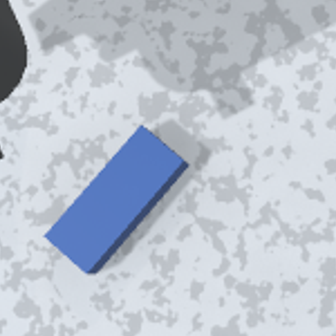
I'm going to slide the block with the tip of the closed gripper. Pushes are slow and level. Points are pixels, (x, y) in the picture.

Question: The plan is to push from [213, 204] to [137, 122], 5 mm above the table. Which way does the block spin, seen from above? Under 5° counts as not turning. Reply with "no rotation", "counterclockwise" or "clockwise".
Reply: counterclockwise
